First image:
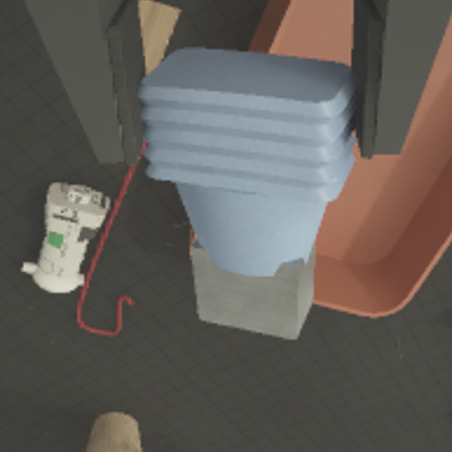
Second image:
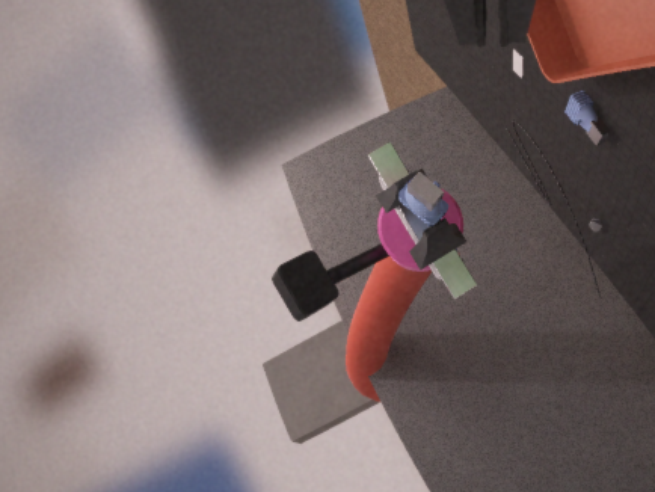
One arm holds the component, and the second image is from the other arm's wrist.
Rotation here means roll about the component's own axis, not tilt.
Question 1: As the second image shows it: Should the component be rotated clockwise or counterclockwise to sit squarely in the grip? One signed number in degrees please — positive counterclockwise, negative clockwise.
-19
